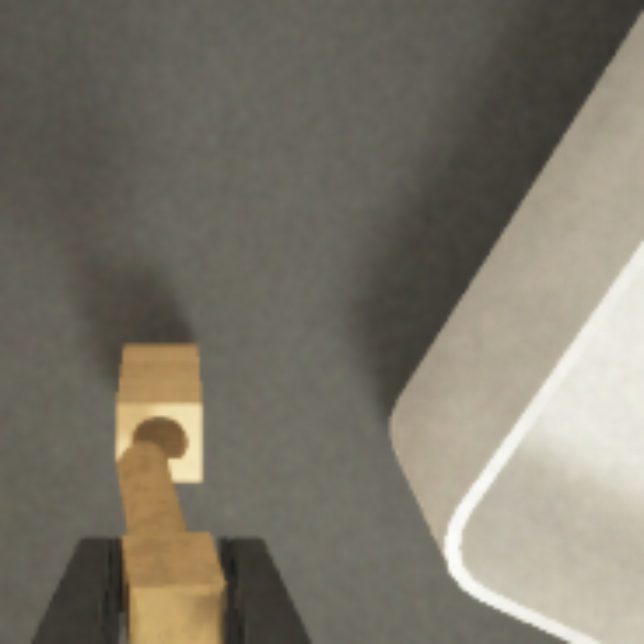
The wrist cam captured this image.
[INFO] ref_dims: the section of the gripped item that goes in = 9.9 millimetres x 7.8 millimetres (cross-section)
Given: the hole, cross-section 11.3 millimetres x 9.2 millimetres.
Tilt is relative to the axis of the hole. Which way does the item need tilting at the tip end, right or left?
Right
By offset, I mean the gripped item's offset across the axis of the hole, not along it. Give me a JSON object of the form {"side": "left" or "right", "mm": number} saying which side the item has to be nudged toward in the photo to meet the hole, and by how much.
{"side": "right", "mm": 3}
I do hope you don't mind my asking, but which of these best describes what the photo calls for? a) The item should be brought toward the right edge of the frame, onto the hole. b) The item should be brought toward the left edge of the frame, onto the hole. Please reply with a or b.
a
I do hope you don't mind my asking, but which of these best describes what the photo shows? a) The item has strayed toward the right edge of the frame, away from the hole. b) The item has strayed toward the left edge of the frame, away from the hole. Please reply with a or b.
b
